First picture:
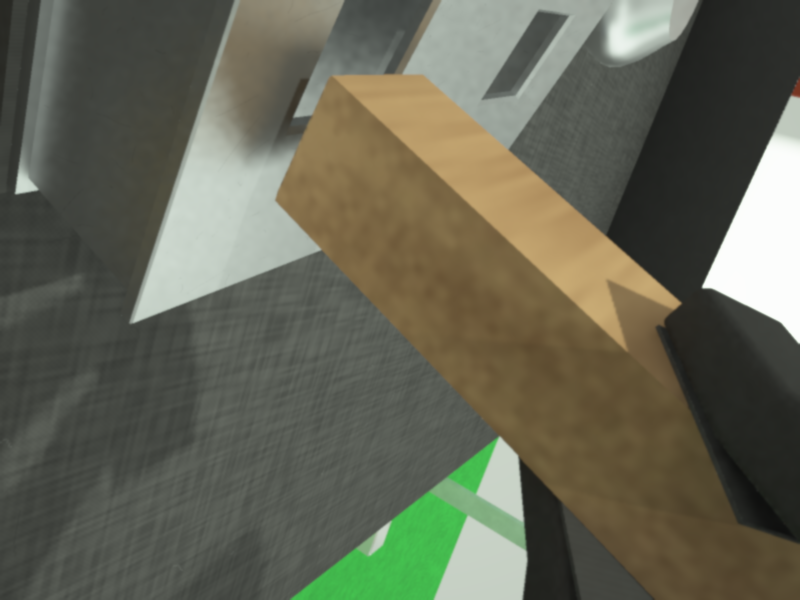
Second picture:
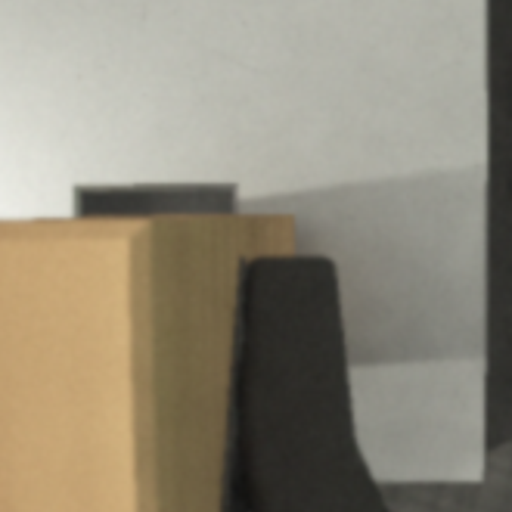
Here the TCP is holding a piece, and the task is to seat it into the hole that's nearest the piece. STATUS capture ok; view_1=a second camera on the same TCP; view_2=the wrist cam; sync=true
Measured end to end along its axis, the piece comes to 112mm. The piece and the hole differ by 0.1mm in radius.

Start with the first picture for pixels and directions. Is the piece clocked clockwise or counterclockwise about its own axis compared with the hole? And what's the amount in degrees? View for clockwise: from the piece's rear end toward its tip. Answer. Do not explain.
0°

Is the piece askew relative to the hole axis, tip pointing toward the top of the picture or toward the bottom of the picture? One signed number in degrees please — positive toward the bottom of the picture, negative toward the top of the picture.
-1

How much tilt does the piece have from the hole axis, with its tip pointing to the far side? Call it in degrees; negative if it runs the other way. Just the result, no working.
2

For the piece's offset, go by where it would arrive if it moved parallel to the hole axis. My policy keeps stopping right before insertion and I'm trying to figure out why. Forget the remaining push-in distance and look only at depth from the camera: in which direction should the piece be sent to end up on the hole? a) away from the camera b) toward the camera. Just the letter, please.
b

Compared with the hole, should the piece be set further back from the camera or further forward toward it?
Further forward

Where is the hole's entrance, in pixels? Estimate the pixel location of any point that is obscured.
(366, 63)

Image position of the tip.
(346, 132)

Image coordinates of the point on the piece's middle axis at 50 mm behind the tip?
(558, 336)

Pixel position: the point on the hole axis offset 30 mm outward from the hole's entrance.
(495, 176)

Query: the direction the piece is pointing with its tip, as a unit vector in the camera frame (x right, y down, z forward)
[-0.67, -0.70, 0.25]

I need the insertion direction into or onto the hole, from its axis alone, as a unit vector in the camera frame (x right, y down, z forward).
[-0.70, -0.68, 0.21]

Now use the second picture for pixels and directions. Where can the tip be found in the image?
(214, 294)

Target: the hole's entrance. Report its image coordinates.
(154, 268)

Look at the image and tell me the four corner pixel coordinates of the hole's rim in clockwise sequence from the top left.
(79, 190), (232, 189), (232, 348), (78, 346)

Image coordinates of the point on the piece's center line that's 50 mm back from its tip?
(151, 327)

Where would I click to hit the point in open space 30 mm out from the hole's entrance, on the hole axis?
(111, 270)

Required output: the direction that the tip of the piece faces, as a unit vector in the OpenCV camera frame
[0.01, -0.09, 1.00]

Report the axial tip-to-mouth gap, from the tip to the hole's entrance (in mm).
4.6 mm

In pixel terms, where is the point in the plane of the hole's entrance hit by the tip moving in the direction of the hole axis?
(219, 293)

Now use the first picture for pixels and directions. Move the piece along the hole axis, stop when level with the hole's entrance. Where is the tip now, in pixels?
(328, 116)

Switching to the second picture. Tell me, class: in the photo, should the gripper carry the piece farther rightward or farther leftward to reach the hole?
It should carry it farther leftward.

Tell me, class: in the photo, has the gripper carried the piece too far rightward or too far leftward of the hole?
It has carried it too far rightward.

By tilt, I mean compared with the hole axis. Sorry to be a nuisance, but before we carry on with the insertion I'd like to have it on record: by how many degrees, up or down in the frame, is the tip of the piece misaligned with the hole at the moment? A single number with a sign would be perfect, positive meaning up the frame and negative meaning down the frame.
+2°

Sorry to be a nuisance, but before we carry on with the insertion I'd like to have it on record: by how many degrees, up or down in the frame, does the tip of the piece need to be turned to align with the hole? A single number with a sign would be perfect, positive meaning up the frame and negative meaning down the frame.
-2°
